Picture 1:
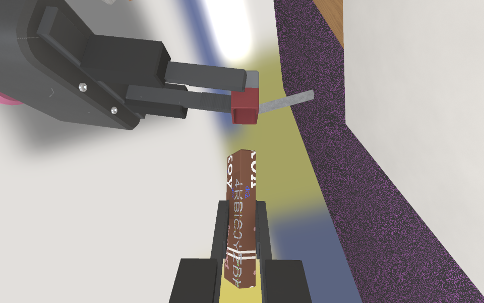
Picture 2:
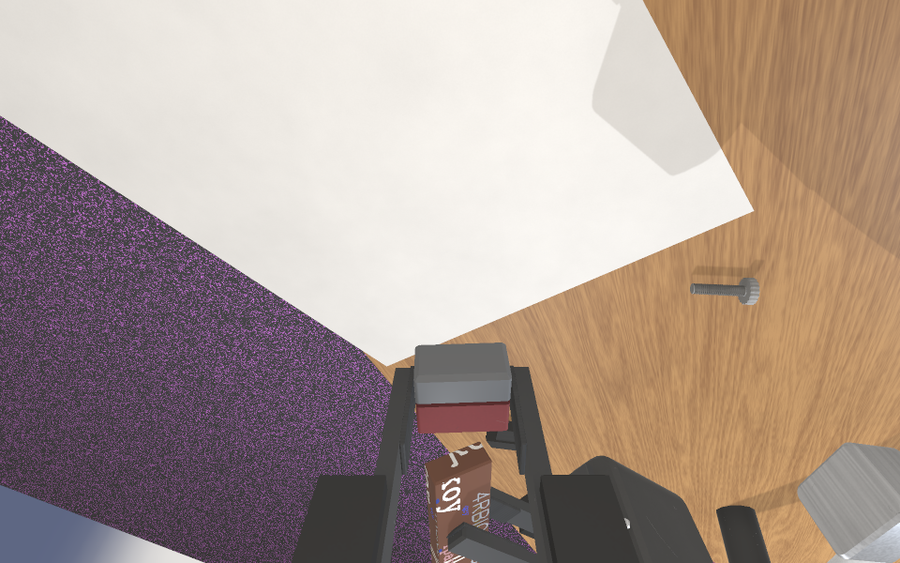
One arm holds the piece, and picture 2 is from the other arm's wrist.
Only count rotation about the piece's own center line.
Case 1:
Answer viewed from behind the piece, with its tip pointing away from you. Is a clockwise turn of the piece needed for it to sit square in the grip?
No
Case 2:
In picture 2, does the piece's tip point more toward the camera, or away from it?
Toward
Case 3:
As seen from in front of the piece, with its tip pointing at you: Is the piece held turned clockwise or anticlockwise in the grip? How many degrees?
23° anticlockwise
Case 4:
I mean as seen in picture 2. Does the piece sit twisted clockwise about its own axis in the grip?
No
